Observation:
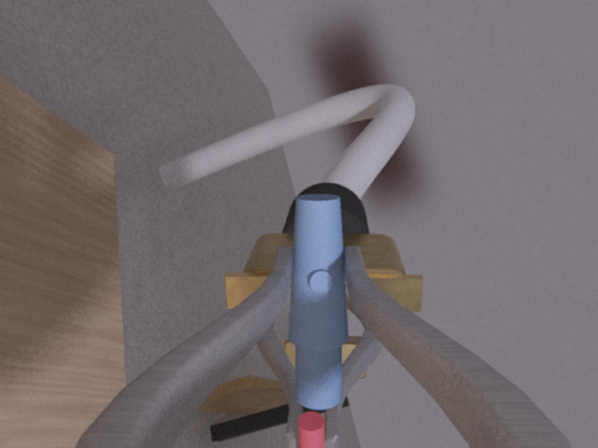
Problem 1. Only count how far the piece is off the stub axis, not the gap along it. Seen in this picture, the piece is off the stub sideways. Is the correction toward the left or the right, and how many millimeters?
Toward the left, 2.7 mm

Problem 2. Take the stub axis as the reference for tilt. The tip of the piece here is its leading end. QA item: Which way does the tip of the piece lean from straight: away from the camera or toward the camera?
The tip leans 8.2° toward the camera.

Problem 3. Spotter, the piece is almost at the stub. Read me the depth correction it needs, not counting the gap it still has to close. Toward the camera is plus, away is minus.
+2.1 mm
